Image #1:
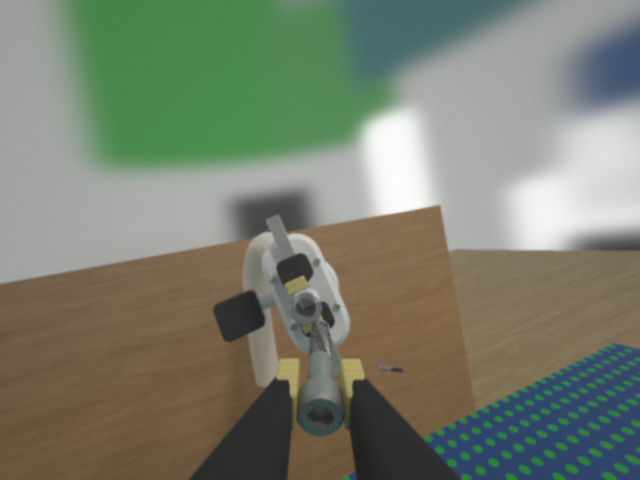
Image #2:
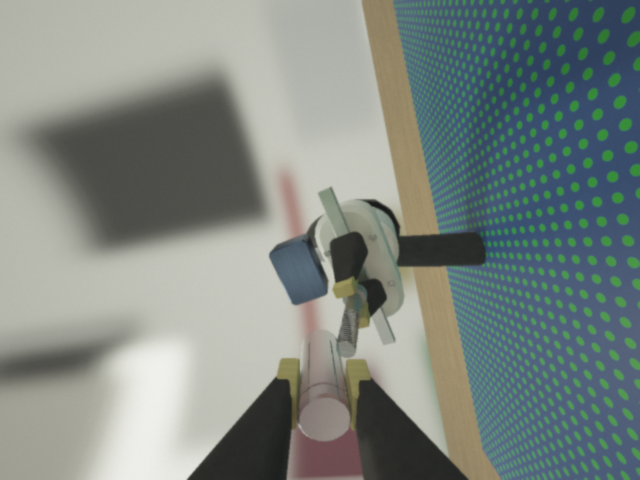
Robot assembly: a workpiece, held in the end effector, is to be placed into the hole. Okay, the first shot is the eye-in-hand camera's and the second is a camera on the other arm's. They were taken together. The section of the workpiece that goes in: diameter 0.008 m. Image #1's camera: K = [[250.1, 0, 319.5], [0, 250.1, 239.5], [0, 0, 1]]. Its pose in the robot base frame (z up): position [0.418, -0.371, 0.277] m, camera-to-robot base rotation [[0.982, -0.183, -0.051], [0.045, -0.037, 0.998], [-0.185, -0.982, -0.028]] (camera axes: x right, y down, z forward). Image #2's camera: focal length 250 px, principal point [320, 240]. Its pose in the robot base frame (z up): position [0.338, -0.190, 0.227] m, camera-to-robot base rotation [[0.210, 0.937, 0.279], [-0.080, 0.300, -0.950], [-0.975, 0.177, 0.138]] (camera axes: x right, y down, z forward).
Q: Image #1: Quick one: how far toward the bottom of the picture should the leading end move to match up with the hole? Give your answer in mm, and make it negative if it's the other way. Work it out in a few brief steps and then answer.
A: Leading end at [320, 328], hole at [305, 308]
Gap along the axis ≈ 1.1 mm
Pushed straight in, it lands at [319, 327]
Its miss has a component of 19.1 px toward the bottom of the picture
Scale that way ≈ 2.42 px/mm
Offset = 19.1 / 2.42 = 7.9 mm
=> -7.9
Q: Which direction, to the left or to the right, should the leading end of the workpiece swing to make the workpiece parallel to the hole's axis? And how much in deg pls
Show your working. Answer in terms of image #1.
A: Leading end at [320, 328]
30 mm back along its center line: [320, 379]
If it were straight, that would be at [323, 350]
The difference has a component of 3.4 px to the left
At about 3.32 px/mm, that's 3.4 / 3.32 = 1.0 mm
Its back end leans asin(1.0 / 30) = 2° that way, so its leading end points to the right
=> left, 2 deg
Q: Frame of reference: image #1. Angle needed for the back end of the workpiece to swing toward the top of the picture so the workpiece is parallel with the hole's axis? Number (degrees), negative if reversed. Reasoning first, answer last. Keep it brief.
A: Leading end at [320, 328]
30 mm back along its center line: [320, 379]
If it were straight, that would be at [323, 350]
The difference has a component of 29.9 px toward the bottom of the picture
At about 3.5 px/mm, that's 29.9 / 3.5 = 8.5 mm
Its back end leans asin(8.5 / 30) = 16° that way, so its leading end points toward the top of the picture
=> 16
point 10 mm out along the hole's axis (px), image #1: [305, 312]
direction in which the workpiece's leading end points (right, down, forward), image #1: [0.00, -0.17, 0.99]
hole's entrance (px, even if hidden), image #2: [320, 346]
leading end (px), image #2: [345, 350]
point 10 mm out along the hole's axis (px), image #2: [319, 331]
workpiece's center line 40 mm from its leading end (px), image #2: [354, 296]
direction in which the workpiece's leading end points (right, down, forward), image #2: [-0.22, 0.30, -0.93]
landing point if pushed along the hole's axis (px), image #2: [346, 351]
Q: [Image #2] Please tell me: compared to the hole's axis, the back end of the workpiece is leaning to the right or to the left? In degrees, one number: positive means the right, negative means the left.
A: 15
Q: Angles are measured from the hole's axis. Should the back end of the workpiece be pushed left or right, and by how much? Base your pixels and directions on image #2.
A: Left, 15°
